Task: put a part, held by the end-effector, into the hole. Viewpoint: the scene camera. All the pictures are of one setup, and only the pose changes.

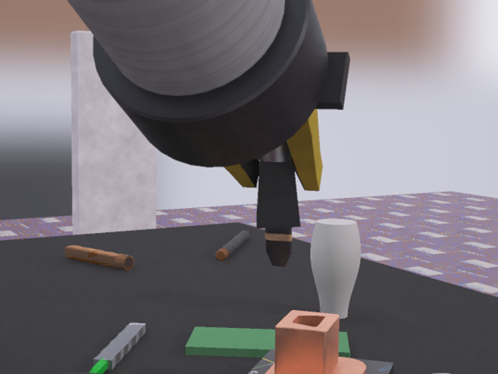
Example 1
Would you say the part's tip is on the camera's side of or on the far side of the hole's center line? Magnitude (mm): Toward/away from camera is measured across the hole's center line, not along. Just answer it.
Far side, 1.4 mm
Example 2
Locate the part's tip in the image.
[278, 263]
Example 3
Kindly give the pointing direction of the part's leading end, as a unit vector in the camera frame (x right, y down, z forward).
[0.03, 0.97, 0.24]

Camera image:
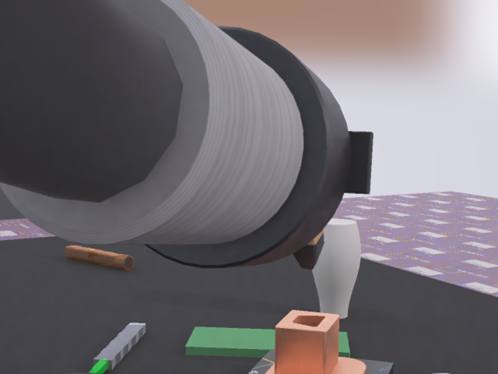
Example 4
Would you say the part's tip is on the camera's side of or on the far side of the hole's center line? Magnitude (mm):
Camera's side, 5.1 mm
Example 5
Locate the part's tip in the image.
[308, 265]
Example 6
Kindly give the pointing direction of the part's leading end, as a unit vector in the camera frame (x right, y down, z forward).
[0.08, 0.96, 0.28]

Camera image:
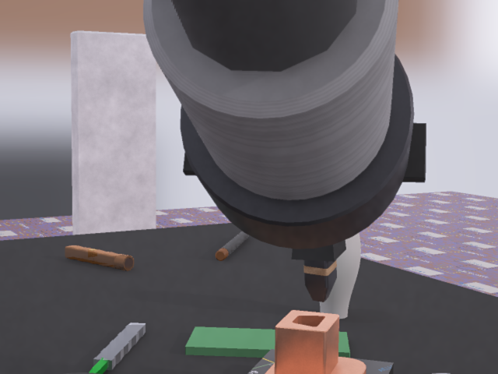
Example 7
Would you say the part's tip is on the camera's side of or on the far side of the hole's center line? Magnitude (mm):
Camera's side, 2.7 mm
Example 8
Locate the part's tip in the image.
[320, 298]
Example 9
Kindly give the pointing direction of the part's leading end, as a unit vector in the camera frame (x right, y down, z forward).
[0.03, 0.99, 0.15]

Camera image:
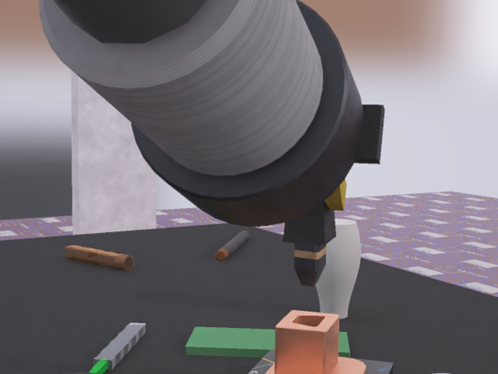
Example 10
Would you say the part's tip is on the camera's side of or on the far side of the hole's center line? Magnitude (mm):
0.0 mm
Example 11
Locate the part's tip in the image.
[308, 283]
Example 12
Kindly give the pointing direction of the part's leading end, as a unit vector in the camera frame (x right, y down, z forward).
[-0.01, 0.99, 0.11]

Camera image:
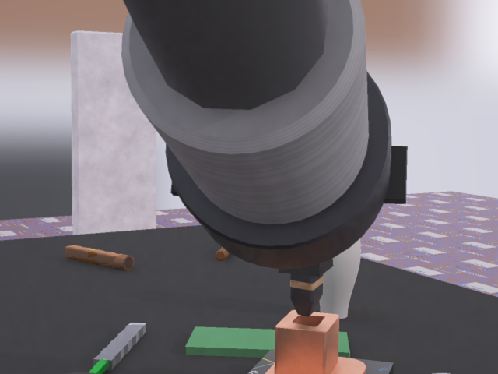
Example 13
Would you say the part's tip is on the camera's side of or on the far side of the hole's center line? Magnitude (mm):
Far side, 2.2 mm
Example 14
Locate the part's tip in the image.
[305, 313]
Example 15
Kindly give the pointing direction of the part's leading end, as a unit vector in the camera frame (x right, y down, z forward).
[-0.01, 0.99, 0.11]

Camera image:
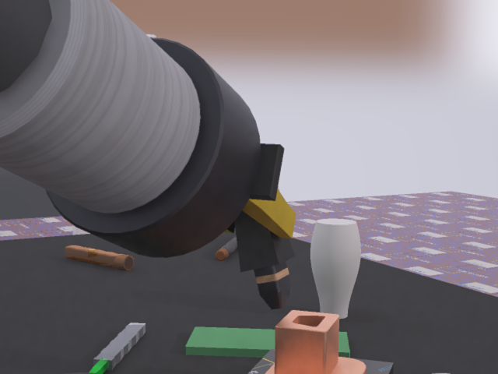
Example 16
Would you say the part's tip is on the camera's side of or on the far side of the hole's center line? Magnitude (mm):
Far side, 8.1 mm
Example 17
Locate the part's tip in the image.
[278, 307]
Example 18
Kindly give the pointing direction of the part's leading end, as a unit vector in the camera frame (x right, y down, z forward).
[0.24, 0.97, -0.01]
